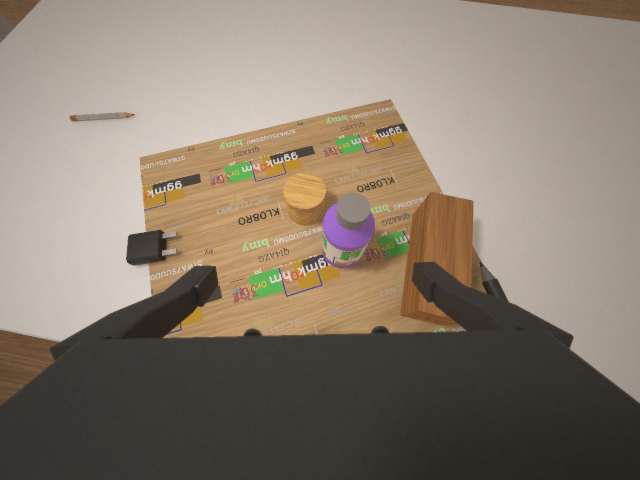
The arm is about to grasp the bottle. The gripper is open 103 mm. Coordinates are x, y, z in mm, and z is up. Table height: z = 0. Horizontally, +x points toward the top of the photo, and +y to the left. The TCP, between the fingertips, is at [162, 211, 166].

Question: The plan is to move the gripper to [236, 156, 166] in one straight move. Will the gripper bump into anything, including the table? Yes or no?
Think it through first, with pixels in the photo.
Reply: Path of the gripper's tip: [315, 273] to [402, 158]
Height above the table: 166 mm to 166 mm
Nothing is in the way.
Answer: No
